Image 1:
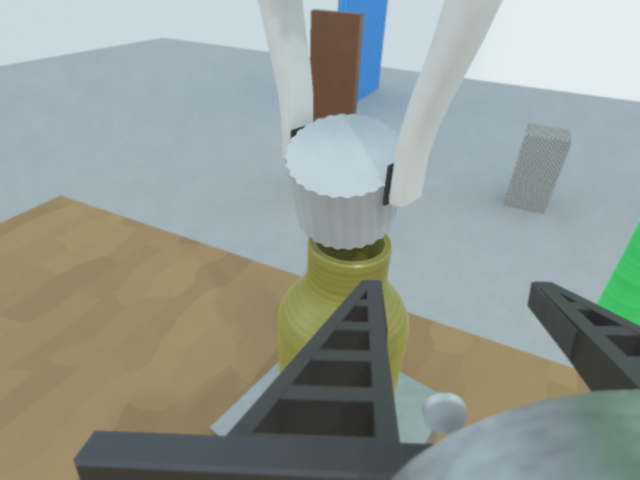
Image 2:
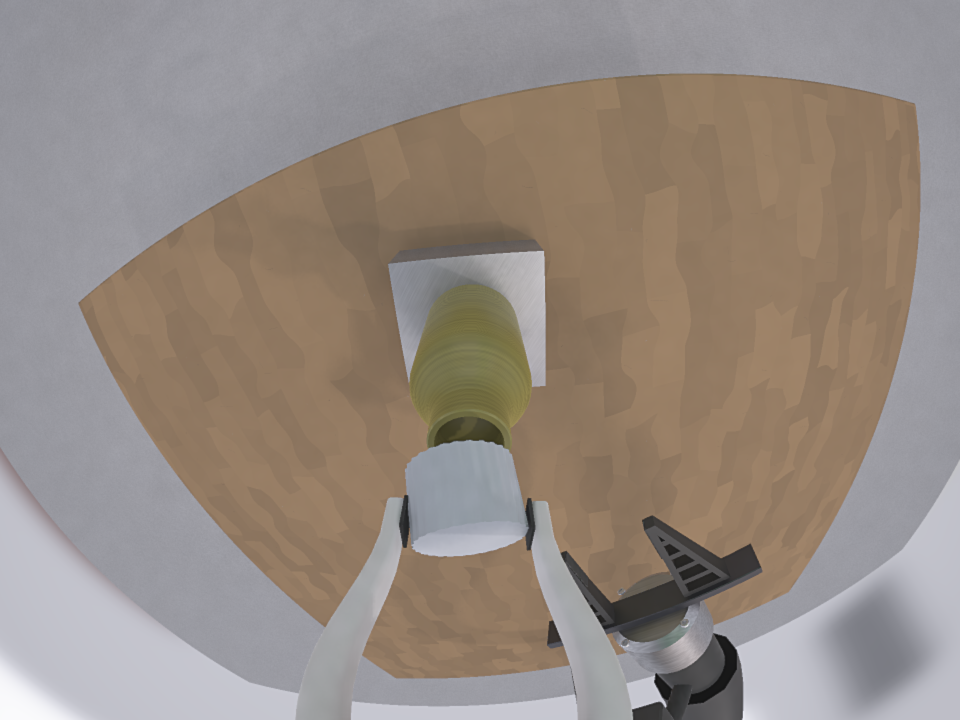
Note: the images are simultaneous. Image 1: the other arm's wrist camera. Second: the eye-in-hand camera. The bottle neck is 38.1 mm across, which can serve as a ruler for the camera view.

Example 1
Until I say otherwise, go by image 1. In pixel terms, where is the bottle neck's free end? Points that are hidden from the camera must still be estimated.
(350, 240)
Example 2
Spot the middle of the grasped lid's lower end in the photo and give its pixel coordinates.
(346, 207)
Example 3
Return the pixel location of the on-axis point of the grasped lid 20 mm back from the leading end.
(345, 174)
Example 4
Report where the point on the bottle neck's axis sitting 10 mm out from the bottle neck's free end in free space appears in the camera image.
(351, 221)
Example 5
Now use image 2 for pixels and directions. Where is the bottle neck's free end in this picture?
(469, 444)
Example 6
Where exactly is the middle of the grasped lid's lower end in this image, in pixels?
(459, 468)
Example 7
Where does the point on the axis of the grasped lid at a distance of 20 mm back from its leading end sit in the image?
(466, 513)
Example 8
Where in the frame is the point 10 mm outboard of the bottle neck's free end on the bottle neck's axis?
(468, 459)
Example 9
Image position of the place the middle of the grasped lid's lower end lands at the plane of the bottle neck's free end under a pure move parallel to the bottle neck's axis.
(460, 444)
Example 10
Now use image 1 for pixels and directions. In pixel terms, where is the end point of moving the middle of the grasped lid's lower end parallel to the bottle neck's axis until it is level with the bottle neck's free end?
(343, 237)
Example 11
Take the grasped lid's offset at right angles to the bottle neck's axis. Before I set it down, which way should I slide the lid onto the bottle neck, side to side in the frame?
Right
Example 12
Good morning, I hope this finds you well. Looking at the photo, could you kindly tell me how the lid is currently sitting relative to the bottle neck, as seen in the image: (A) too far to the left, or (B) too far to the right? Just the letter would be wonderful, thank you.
A
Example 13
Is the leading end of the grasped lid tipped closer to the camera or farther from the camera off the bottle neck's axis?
farther
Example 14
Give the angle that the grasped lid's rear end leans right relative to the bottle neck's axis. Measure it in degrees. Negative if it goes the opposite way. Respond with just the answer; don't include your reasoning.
-4
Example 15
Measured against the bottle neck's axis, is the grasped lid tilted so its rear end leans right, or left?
left
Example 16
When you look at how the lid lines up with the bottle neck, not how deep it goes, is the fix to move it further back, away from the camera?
No
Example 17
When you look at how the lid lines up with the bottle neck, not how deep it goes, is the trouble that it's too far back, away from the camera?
Yes
